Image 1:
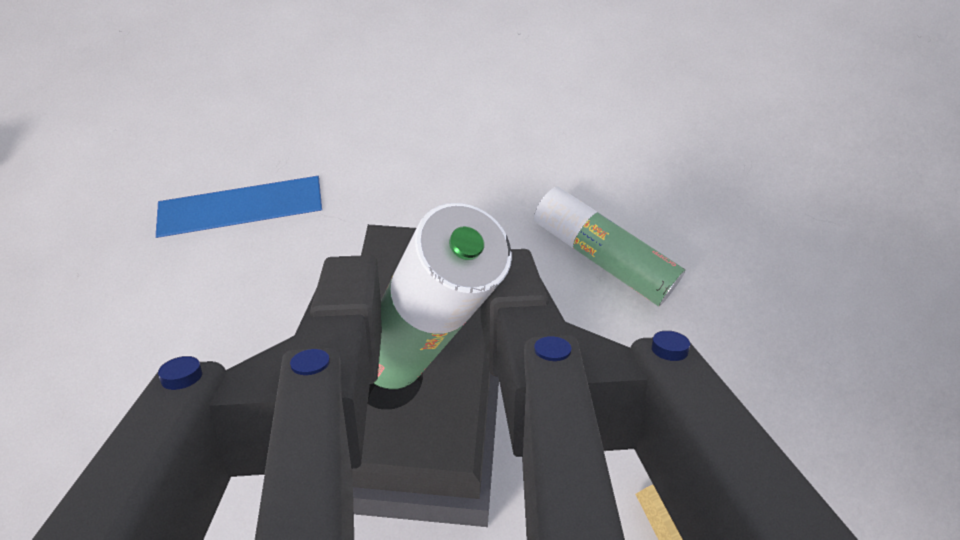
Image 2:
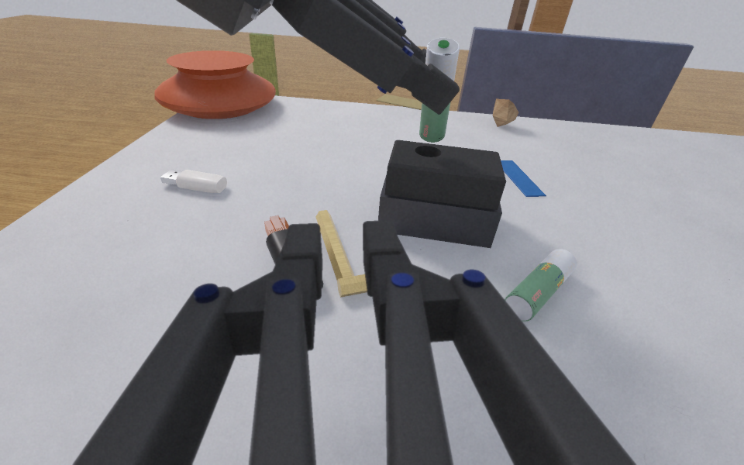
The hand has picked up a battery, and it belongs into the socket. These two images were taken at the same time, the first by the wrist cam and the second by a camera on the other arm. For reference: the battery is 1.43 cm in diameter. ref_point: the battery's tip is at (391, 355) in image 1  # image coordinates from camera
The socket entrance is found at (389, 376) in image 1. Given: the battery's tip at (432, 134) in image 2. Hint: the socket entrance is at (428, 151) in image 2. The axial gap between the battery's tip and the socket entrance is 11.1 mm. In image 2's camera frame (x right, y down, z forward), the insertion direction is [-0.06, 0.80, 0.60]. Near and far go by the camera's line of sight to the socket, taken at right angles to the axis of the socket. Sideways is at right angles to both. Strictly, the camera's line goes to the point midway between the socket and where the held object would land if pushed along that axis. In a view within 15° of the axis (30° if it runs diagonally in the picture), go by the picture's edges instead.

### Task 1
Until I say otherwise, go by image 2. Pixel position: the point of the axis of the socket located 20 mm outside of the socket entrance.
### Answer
(433, 117)

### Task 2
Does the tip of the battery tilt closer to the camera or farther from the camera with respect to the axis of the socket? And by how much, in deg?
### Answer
farther, 19 degrees

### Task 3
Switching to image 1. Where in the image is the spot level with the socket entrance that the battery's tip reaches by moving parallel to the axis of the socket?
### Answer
(397, 375)

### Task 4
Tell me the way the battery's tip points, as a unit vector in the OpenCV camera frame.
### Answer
[-0.33, 0.43, 0.84]

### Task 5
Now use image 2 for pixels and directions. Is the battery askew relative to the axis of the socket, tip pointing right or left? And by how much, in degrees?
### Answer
right, 2 degrees

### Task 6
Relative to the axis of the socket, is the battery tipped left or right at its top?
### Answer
left

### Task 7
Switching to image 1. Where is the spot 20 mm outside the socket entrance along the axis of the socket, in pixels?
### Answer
(376, 339)

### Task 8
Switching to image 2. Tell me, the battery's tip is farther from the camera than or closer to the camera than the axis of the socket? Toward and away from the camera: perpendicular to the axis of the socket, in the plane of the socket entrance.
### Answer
closer

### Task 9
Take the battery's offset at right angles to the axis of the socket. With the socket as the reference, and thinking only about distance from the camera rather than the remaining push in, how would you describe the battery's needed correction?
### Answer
Further from the camera

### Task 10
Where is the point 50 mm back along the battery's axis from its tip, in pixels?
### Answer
(443, 45)

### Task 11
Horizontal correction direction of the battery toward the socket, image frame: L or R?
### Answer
L

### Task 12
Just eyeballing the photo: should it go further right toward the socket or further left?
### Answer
It should go further left.

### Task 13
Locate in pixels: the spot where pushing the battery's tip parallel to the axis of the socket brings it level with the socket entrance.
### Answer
(429, 152)

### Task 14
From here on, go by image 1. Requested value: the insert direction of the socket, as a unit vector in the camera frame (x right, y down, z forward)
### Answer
[0.00, 0.51, 0.86]

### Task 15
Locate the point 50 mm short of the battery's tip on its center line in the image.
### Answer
(465, 245)
